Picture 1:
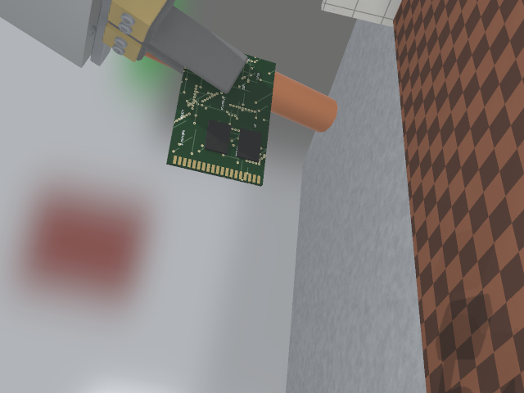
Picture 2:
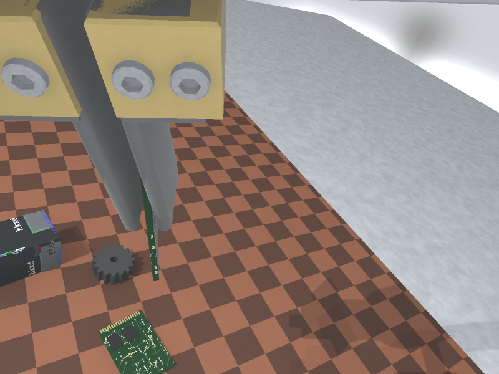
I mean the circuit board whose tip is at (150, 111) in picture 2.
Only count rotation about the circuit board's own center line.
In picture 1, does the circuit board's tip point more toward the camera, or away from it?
Toward

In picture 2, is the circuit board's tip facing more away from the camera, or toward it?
Away

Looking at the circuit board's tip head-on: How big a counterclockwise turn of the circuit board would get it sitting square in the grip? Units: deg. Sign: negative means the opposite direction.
-3

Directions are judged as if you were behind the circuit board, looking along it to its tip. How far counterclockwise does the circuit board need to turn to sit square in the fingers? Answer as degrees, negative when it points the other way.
3
